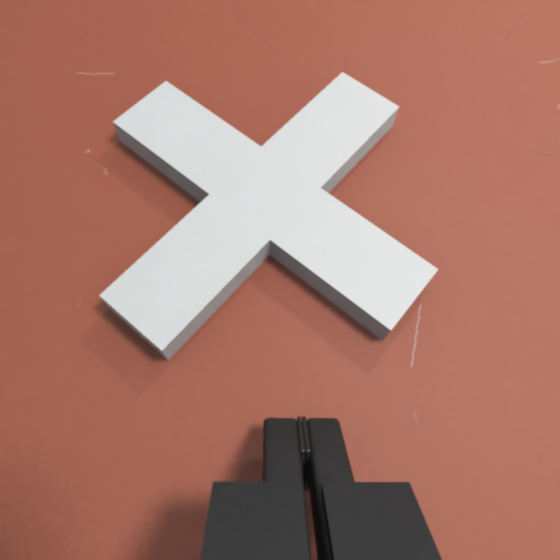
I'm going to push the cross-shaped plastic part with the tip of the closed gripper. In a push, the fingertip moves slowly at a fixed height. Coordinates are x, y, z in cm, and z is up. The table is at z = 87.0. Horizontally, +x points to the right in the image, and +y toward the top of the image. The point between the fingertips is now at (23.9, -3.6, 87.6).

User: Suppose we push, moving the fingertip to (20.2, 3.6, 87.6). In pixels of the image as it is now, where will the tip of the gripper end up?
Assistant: (193, 222)

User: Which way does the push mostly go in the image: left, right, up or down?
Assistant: up

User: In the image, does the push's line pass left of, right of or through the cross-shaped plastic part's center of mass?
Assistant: Left of it

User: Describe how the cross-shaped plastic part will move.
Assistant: It slides, and turns clockwise by about 30° (seen from above).
